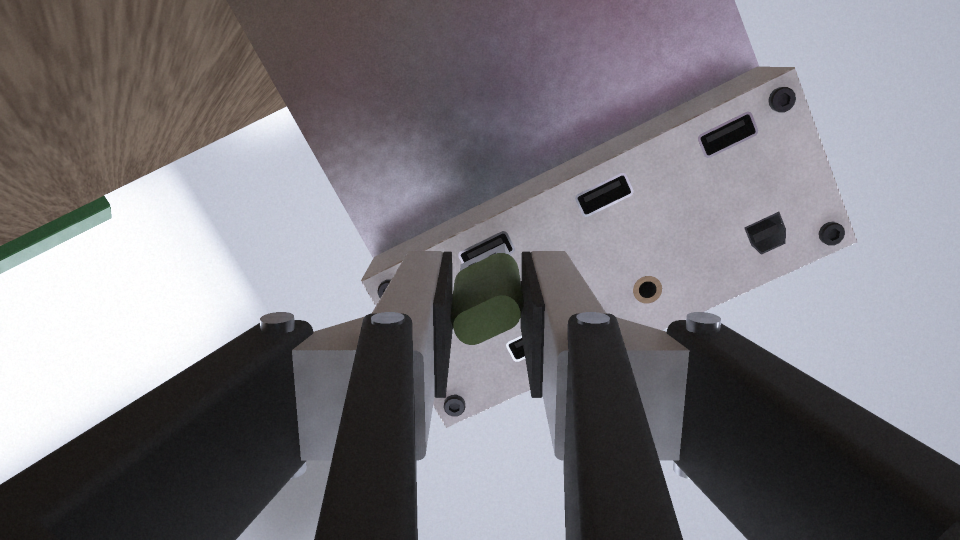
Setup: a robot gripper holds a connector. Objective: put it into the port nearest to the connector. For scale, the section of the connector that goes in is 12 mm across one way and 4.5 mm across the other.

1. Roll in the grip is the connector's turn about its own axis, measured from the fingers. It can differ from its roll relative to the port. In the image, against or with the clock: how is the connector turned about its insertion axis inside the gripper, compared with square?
against the clock
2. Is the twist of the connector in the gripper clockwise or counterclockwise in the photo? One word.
counterclockwise
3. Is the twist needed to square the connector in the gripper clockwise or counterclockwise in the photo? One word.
clockwise
